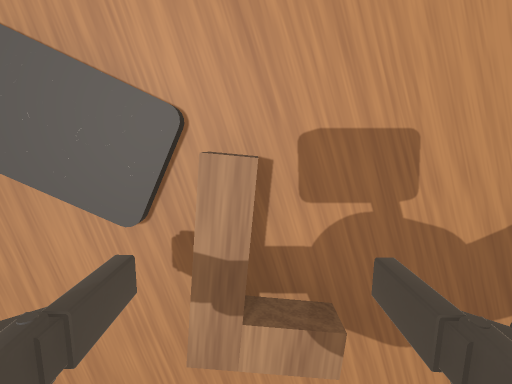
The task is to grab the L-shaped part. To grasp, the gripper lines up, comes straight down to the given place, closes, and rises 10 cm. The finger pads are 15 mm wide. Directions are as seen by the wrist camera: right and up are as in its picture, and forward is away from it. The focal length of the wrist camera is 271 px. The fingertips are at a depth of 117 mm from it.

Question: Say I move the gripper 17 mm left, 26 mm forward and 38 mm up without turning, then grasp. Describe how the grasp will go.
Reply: It's held firmly, and lifts cleanly.

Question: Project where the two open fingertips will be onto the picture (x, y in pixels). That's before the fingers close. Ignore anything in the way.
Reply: [126, 186] and [320, 188]
